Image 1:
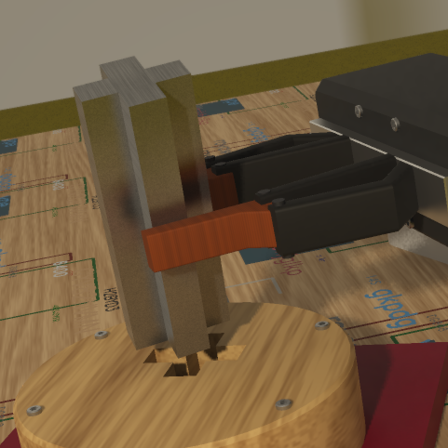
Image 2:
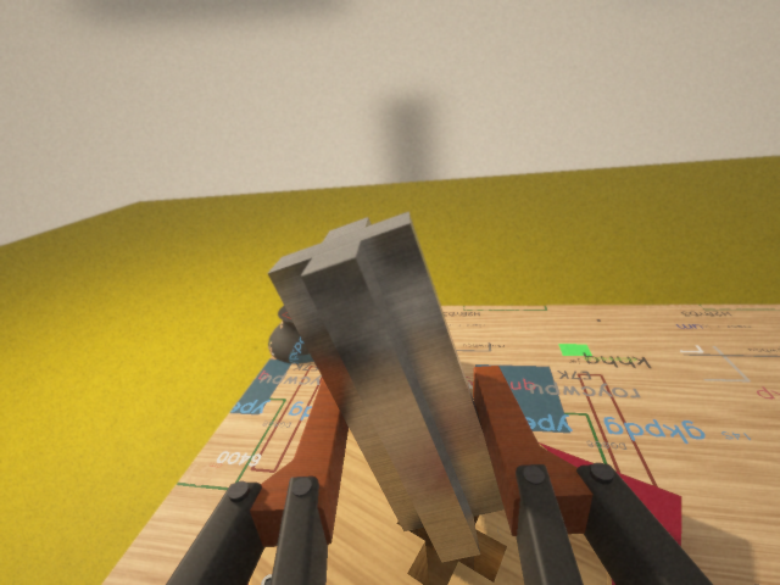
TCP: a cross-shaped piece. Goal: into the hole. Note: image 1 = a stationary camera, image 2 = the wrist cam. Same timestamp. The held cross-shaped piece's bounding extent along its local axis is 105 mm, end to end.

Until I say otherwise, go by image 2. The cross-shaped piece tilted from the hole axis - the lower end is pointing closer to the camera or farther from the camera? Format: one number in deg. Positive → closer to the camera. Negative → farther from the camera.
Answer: 1.4
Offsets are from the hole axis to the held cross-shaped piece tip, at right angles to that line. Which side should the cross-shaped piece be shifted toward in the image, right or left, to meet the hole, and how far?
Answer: Left, 1.8 mm
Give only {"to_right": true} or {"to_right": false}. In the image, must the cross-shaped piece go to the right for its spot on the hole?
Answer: {"to_right": false}
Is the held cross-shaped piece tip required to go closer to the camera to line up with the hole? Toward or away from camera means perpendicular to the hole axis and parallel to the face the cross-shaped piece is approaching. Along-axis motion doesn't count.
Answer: Yes
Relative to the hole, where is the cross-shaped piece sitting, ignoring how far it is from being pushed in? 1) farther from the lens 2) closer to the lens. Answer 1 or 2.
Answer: 1
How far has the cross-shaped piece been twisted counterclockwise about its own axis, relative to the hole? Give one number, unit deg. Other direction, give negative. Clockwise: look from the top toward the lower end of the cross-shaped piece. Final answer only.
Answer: 33.7
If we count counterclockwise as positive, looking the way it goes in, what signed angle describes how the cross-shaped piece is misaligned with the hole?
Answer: 33.7°
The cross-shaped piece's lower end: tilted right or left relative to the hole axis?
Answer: Right
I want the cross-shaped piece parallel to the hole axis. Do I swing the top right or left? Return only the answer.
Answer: Right
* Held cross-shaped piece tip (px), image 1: (178, 326)
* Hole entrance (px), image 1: (194, 354)
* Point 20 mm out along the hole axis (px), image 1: (185, 307)
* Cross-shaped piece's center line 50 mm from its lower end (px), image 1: (158, 218)
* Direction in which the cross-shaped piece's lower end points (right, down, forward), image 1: [0.10, 0.82, 0.57]
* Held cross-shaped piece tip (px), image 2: (453, 503)
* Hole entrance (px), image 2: (449, 534)
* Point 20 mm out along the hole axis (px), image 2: (447, 499)
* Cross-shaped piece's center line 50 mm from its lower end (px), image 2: (408, 401)
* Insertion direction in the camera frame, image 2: [0.10, 0.89, 0.44]
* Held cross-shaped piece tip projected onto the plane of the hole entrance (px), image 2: (453, 524)
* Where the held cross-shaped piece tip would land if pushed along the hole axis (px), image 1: (184, 354)
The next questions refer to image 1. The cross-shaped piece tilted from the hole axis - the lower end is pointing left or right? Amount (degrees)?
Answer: Left, 0.2°
